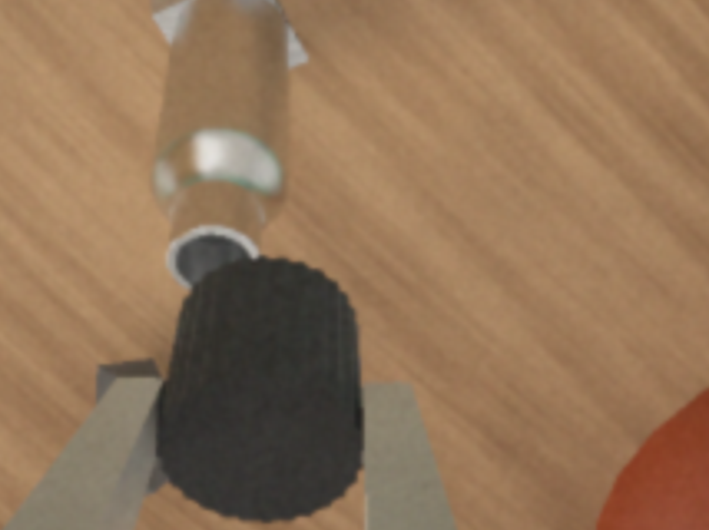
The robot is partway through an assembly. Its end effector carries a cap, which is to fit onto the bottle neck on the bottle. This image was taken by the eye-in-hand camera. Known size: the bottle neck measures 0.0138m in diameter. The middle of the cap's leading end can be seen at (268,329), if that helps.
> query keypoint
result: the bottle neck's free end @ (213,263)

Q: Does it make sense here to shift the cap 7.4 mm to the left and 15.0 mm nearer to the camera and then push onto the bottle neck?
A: No. That move goes the wrong way. Swing the cap's back end 2° to the right and 8° further from the camera, pivoting on its leading end. Move the cap 7.4 mm to the left and 15.0 mm further from the camera. Then push it straight on.

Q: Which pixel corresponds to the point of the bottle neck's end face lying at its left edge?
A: (166,260)

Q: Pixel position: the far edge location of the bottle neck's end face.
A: (212,297)

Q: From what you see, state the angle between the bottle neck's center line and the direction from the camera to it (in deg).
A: 42

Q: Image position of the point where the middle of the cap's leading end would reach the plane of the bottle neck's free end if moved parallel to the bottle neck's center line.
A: (269,185)

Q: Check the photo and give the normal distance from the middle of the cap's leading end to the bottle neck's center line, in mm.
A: 16.7
